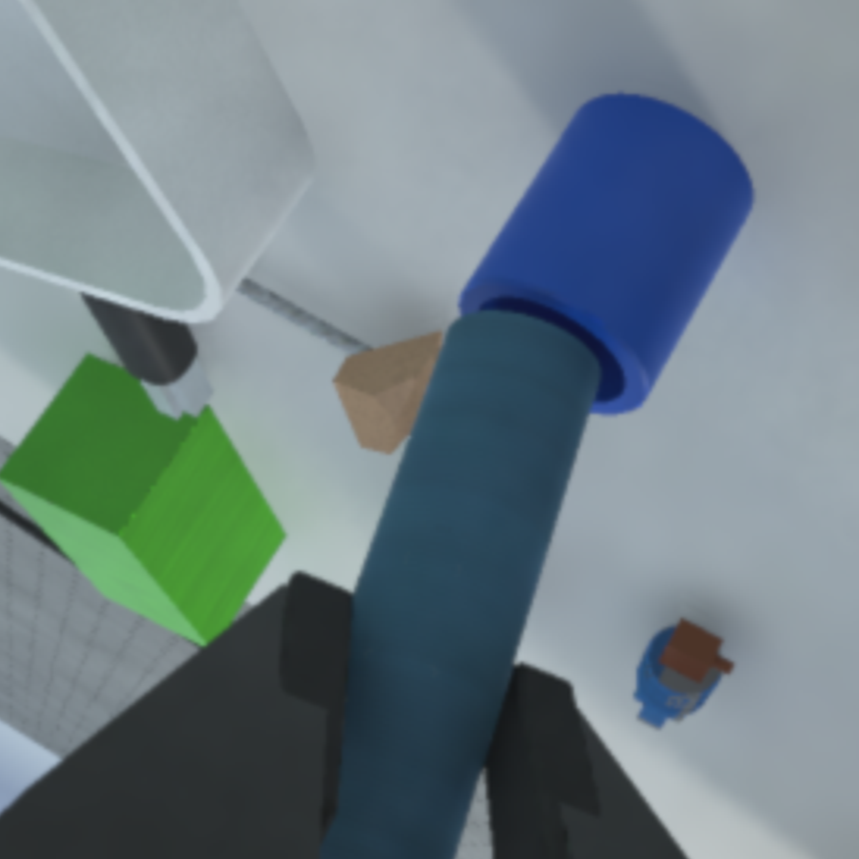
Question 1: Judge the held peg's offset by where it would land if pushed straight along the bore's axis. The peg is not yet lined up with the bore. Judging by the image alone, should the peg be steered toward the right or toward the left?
Toward the right
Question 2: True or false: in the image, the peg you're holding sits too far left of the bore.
True
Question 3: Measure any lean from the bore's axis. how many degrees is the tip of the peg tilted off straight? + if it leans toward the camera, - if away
-4°
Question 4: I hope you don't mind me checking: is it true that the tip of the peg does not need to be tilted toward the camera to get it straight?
No
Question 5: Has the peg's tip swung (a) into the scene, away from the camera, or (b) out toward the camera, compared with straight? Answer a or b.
a
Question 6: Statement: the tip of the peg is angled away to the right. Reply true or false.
false
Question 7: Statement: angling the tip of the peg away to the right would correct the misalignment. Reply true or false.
true
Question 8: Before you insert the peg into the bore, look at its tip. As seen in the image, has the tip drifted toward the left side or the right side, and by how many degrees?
The left side, 11 degrees
